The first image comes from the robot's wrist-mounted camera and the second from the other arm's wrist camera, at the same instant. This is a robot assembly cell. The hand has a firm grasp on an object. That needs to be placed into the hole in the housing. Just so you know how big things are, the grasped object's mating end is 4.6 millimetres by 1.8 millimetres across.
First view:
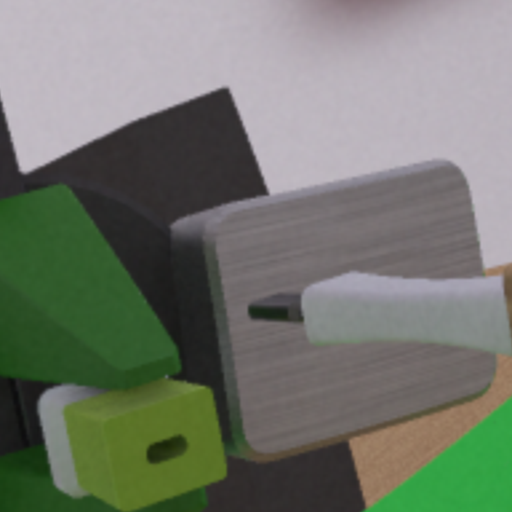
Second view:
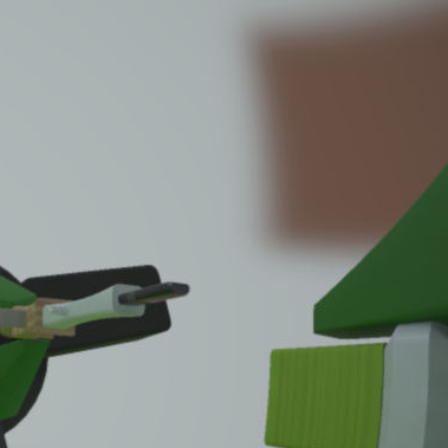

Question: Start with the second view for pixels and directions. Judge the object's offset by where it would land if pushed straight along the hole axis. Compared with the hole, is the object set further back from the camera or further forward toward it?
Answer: Further forward

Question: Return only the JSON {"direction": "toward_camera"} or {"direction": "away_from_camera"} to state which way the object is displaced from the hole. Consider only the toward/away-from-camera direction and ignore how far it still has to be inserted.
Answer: {"direction": "toward_camera"}

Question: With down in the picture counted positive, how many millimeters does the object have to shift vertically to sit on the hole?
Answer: 15.8 mm
